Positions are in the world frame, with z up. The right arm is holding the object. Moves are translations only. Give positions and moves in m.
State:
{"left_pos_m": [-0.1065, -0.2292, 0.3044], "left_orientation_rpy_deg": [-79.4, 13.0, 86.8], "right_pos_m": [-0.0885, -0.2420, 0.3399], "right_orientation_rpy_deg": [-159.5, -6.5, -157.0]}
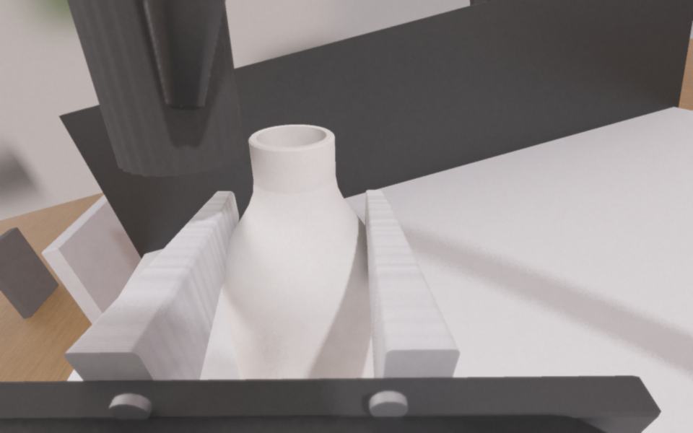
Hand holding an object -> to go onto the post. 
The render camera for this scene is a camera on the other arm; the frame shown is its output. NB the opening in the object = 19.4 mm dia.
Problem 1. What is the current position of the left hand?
[-0.1065, -0.2292, 0.3044]
